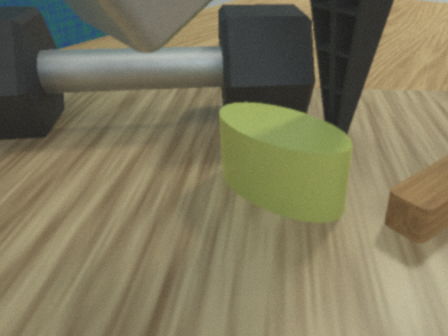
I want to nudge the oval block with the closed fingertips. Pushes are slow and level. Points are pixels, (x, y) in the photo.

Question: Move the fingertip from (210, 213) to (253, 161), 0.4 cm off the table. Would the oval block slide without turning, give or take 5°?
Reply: No
